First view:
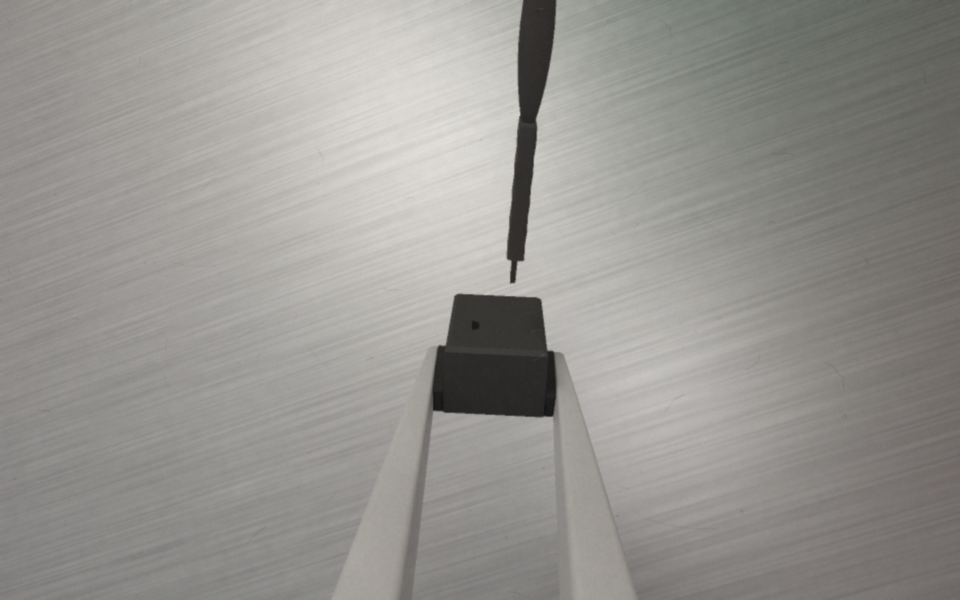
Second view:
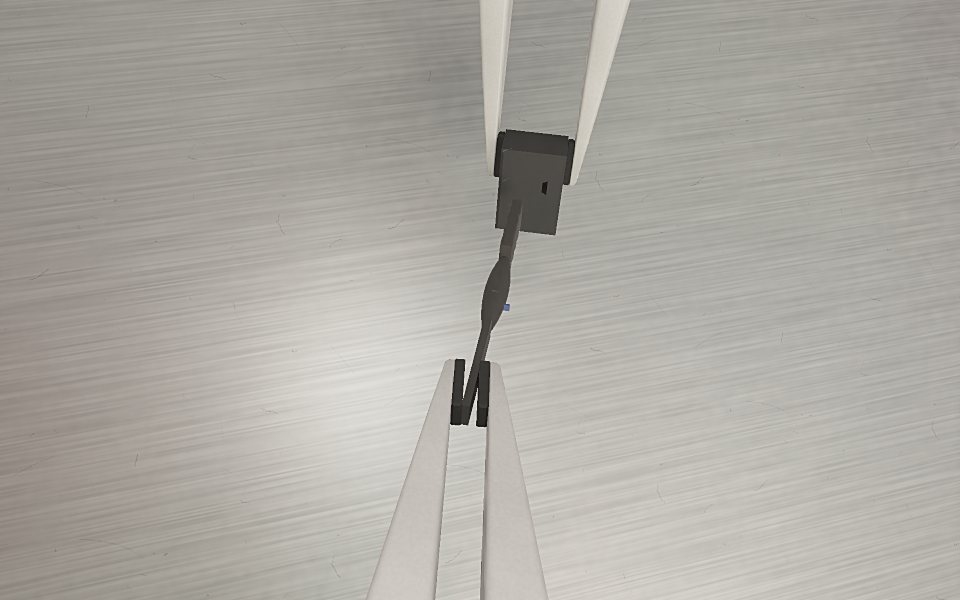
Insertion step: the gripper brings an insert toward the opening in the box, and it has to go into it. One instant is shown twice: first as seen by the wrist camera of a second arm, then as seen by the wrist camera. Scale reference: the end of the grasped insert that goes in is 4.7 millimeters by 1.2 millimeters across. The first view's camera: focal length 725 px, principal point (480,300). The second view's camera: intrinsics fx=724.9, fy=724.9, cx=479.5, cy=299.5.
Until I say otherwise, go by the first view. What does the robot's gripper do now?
Tilt the insert's tail end 4 deg further from the camera, pivoting on its tip. Shift the insert 7.9 mm to the left and 1.1 mm nearer to the camera. Then slide it straight in.
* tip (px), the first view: (512,279)
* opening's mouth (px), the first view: (475,325)
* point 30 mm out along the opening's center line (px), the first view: (480,196)
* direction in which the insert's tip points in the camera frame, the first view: [-0.07, 0.89, 0.45]
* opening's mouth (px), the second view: (544,188)
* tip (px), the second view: (518,204)
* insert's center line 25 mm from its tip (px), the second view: (509,242)
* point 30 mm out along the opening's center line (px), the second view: (538,236)
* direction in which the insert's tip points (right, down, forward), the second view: [0.16, -0.57, 0.81]
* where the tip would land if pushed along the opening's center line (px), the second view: (521,188)
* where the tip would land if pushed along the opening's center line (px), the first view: (509,324)
